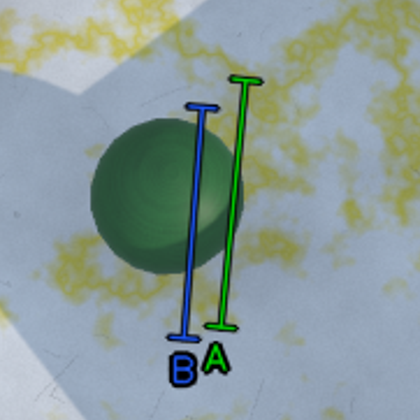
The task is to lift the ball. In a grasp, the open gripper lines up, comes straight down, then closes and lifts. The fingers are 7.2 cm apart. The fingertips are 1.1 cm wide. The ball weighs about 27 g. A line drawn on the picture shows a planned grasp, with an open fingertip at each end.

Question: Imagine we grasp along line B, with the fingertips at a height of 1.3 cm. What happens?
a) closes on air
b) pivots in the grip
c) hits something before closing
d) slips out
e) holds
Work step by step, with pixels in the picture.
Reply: Open fingertips: (183, 338) and (202, 107)
Way in: clear.
The fingers overlap it by 3.1 cm from their tips.
Width at the pads: 4.3 cm
Once gripped, the pads press on it about 10° from head-on.
Weight: about 27 g
Center of mass: (166, 198), 0.9 cm horizontally from the middle of where it's gripped
The pads can hold that.
Answer: e
